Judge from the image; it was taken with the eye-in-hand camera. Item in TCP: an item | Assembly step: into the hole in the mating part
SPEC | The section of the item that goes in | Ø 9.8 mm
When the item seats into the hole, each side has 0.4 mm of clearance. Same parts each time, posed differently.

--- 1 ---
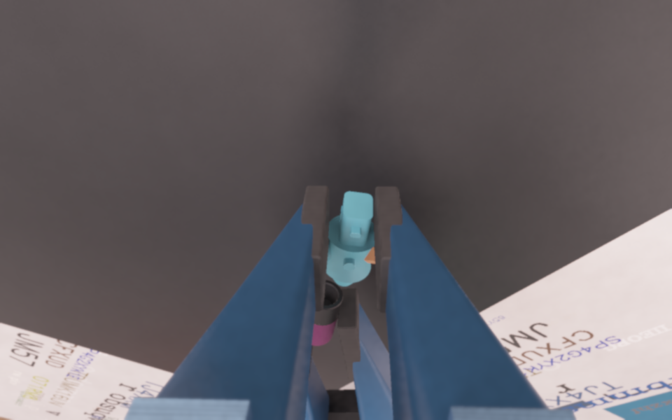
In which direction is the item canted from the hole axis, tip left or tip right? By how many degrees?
right, 3°
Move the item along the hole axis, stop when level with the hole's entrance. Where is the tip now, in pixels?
(339, 292)
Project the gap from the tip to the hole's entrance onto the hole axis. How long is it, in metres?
0.0080 m

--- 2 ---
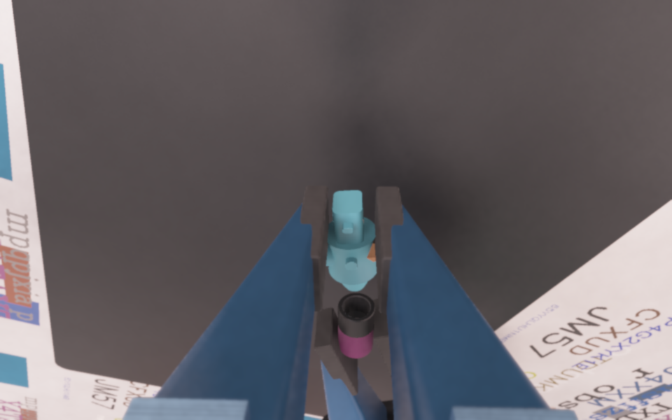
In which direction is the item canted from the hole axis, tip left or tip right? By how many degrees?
right, 4°
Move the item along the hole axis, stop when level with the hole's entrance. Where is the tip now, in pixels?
(354, 309)
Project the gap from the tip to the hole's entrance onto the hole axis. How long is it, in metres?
0.0147 m

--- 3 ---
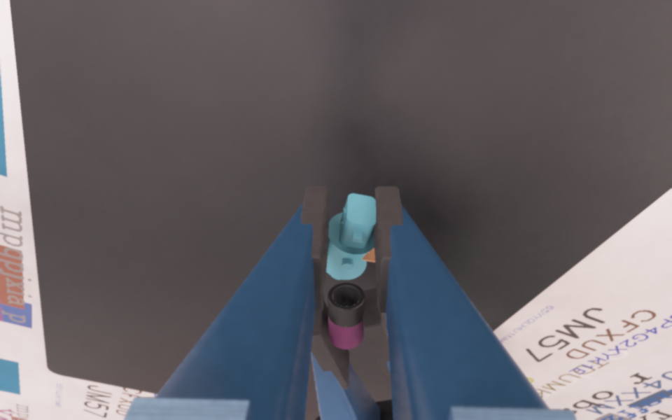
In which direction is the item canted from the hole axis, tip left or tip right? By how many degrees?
left, 12°
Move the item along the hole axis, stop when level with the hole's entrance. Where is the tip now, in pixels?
(338, 291)
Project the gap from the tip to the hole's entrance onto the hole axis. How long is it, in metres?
0.0110 m

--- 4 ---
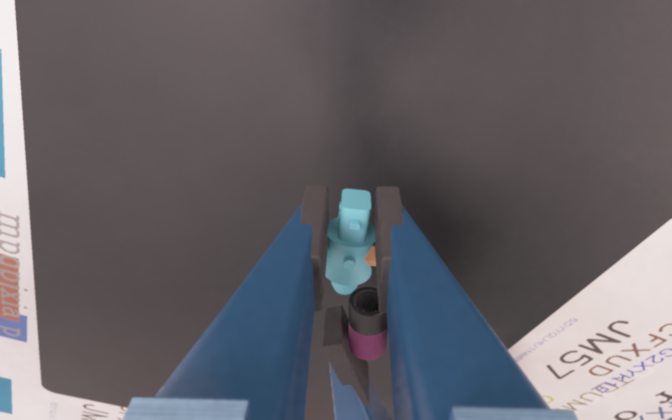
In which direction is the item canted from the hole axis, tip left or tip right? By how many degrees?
left, 6°
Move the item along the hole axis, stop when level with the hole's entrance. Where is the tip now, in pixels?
(343, 293)
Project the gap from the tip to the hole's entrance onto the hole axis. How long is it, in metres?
0.0029 m

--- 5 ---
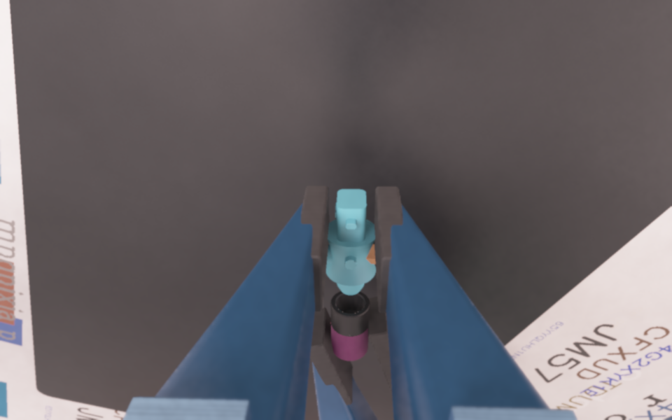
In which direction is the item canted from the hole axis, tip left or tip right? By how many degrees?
0°
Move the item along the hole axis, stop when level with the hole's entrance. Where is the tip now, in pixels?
(350, 302)
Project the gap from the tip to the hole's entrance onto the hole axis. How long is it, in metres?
0.0070 m

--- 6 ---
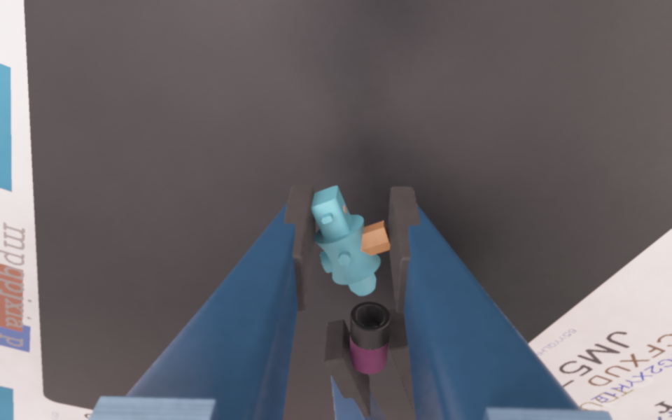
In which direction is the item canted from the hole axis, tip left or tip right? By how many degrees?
right, 23°
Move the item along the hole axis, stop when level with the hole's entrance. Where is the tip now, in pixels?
(364, 315)
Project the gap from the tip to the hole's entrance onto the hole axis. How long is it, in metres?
0.0129 m

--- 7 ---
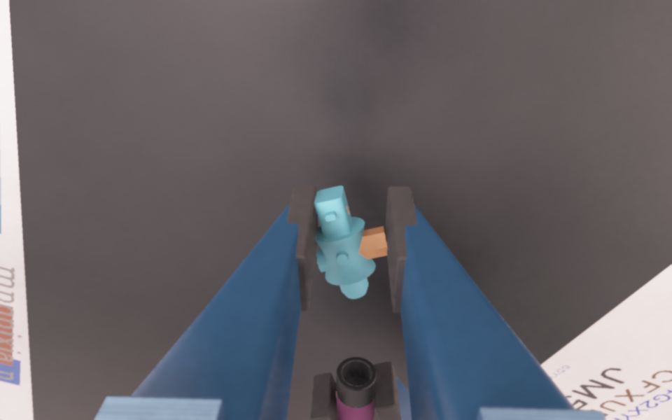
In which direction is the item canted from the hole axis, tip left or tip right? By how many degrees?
right, 15°
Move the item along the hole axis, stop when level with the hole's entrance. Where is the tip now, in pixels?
(355, 349)
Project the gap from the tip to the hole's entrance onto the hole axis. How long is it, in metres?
0.0289 m

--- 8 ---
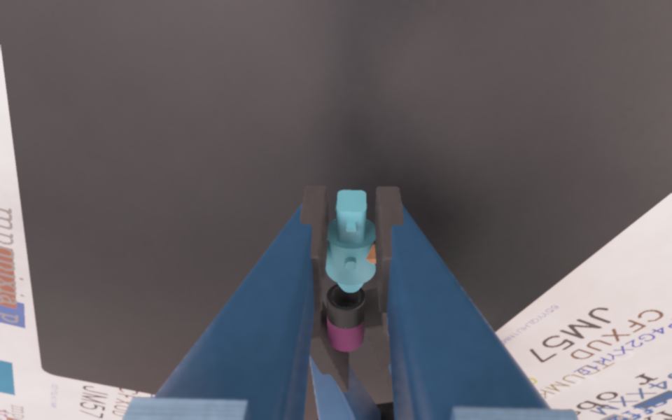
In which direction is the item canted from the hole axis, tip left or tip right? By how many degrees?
0°
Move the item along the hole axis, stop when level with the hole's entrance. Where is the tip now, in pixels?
(350, 295)
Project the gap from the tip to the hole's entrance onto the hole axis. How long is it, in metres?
0.0055 m
